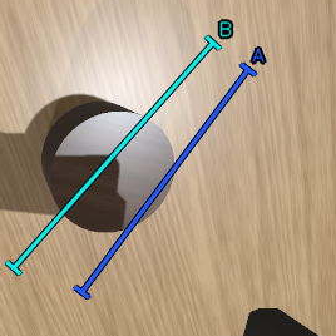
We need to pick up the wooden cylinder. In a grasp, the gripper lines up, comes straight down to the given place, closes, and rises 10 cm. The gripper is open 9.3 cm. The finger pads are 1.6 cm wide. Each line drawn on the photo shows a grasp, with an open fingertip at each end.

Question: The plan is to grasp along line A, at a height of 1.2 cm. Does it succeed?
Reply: No
